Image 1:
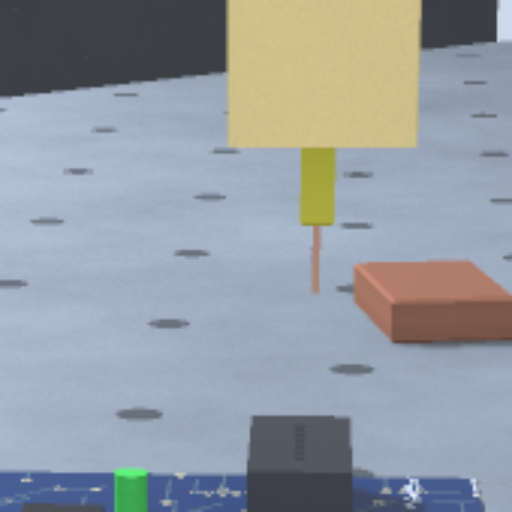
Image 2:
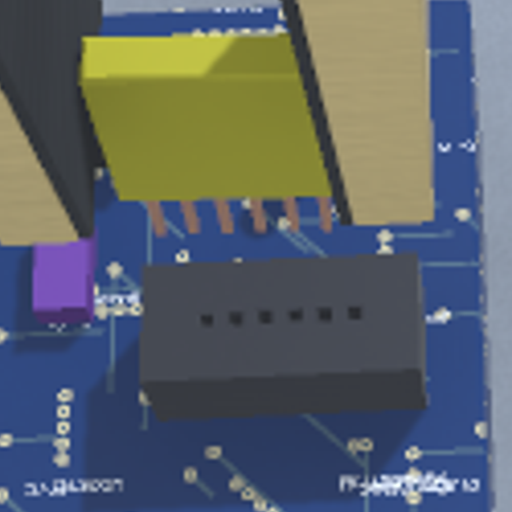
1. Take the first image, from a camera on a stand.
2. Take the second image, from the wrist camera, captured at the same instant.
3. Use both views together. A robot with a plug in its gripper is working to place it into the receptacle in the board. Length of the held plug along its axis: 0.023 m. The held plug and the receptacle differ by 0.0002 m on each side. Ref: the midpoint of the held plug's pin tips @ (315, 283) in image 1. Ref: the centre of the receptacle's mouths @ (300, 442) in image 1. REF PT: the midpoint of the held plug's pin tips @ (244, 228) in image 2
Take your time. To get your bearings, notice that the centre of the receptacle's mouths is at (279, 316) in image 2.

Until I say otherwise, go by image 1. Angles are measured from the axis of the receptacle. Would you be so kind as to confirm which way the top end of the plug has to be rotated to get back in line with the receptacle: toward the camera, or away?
Toward
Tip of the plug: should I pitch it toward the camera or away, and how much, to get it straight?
Away, 3°
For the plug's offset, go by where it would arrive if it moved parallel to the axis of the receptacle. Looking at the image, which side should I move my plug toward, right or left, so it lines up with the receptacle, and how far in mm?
Left, 1 mm
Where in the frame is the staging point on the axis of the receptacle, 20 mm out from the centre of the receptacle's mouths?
(303, 261)
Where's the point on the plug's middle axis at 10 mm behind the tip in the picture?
(317, 190)
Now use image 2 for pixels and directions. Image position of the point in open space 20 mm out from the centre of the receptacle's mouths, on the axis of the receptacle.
(242, 197)
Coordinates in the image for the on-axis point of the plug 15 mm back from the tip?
(220, 122)
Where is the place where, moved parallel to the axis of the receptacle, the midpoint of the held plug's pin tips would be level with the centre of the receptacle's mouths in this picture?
(277, 330)
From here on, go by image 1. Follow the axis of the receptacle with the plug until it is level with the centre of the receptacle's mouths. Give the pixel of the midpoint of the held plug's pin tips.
(312, 443)
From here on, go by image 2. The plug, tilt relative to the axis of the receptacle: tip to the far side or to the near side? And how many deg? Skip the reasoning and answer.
Far side, 1°
